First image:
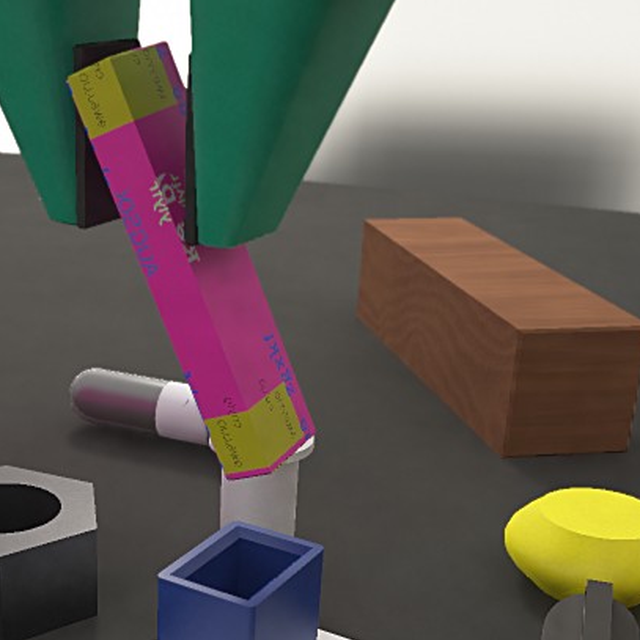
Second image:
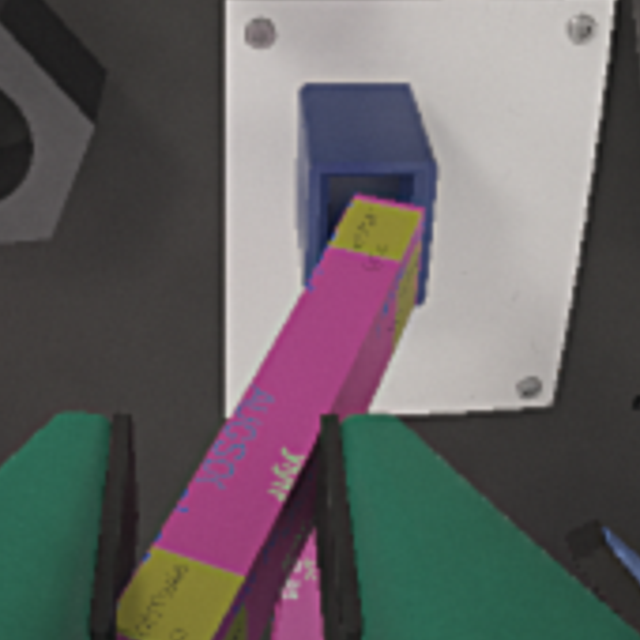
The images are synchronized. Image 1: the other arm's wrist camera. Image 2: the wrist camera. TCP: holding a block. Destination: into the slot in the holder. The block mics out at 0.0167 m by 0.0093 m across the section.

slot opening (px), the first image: [242, 560]
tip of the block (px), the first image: [272, 457]
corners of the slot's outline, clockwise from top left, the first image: [181, 573], [240, 530], [302, 548], [245, 594]
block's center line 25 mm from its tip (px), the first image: [220, 323]
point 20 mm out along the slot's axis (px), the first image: [247, 453]
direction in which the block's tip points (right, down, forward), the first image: [0.38, 0.90, 0.24]
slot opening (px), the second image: [369, 238]
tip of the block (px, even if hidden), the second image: [387, 248]
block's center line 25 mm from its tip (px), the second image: [325, 374]
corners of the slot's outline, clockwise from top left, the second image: [330, 181], [416, 180], [406, 291], [325, 293]
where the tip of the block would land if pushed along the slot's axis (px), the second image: [373, 187]
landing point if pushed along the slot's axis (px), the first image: [268, 541]
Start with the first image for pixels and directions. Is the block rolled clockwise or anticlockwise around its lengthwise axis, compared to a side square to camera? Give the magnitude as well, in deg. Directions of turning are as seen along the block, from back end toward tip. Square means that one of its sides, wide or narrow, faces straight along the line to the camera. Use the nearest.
36 degrees clockwise
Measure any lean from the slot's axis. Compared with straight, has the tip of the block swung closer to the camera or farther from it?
closer
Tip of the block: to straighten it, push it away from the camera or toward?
Away
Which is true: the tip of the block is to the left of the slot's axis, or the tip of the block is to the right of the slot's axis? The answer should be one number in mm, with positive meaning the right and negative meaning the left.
4.3
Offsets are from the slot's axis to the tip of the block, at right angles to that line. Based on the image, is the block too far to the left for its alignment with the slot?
No
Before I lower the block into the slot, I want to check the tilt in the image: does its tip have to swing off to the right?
No
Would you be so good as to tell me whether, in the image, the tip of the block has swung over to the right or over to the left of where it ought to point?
It has swung 23° over to the right.
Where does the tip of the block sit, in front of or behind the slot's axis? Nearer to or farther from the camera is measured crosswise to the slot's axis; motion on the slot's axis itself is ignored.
behind
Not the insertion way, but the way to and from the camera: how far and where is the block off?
7.8 mm too far from the camera
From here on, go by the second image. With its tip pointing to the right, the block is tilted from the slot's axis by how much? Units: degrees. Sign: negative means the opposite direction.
24
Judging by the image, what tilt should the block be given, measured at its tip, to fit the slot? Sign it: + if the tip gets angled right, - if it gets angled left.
-24°
